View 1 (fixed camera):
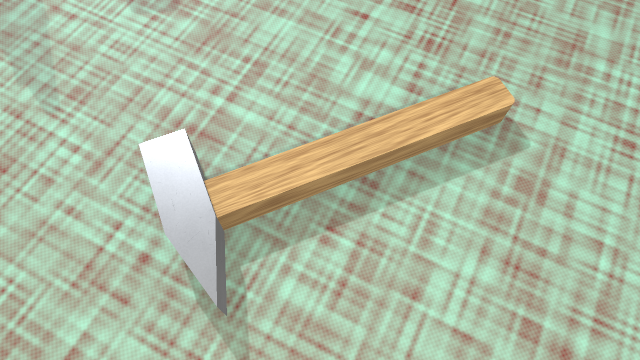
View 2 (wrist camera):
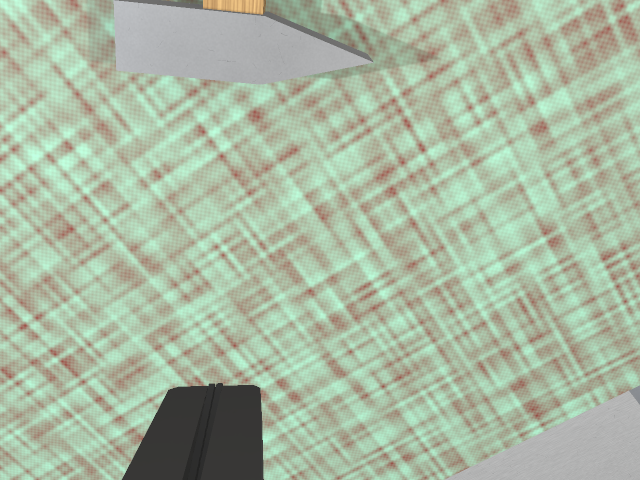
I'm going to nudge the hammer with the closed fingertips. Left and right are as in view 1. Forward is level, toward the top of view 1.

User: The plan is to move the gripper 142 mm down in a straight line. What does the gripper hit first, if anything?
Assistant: Nothing
